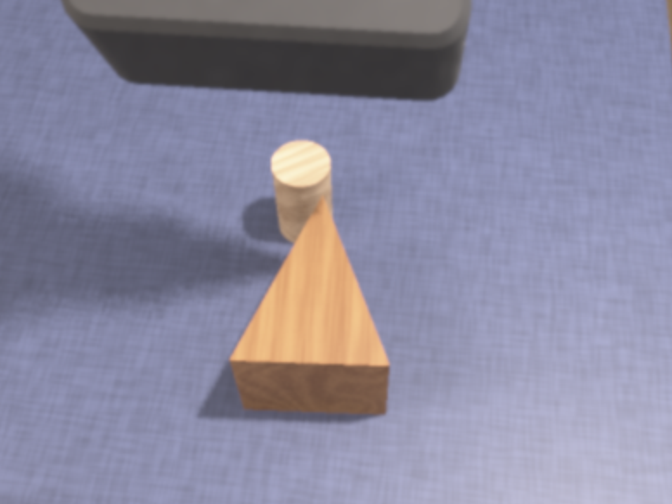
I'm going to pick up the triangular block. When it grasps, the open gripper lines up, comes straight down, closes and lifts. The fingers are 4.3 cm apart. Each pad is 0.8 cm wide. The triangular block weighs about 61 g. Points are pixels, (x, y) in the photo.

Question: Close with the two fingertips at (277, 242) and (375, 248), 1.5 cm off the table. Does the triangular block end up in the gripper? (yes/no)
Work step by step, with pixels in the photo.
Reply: Way in: clear.
The fingers overlap it by 2.9 cm from their tips.
Width at the pads: 0.6 cm
Once gripped, the pads press on it about 20° from head-on.
Weight: about 61 g
Center of mass: (316, 331), 4.7 cm horizontally from the middle of where it's gripped
The pads can hold that.
Answer: yes
